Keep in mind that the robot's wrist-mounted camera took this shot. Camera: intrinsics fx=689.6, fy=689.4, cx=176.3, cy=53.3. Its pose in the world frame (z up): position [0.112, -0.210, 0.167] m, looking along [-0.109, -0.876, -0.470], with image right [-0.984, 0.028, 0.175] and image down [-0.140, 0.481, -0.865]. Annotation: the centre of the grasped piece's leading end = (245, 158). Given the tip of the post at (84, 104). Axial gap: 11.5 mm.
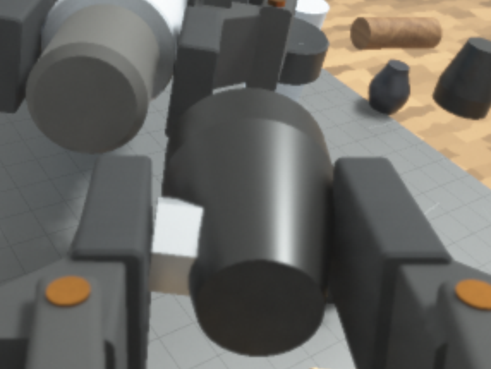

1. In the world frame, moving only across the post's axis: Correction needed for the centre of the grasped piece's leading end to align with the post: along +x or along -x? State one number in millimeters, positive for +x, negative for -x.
31
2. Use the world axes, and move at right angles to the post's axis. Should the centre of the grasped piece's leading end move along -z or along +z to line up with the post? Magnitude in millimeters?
-z, 2 mm
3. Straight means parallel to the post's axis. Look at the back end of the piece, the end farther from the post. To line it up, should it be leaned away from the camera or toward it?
Toward it
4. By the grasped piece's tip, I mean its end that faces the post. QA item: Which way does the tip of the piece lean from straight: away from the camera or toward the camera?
The tip leans 2° toward the camera.
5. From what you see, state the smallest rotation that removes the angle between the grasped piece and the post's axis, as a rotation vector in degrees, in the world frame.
[2, 0, -2]
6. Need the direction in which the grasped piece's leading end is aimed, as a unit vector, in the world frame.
[-0.08, -1.00, -0.06]
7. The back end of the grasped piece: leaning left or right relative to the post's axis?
Right
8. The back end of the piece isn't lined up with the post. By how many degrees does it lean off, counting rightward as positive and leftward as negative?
+2°
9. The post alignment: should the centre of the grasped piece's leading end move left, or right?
Left
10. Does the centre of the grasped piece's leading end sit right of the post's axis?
Yes
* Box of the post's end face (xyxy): [33, 55, 136, 150]
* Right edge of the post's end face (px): (136, 113)
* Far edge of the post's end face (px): (78, 149)
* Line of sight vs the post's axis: 28°
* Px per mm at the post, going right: 5.2
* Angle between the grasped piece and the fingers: 7°
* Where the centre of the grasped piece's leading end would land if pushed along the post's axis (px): (244, 127)
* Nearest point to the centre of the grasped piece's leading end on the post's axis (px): (72, 132)
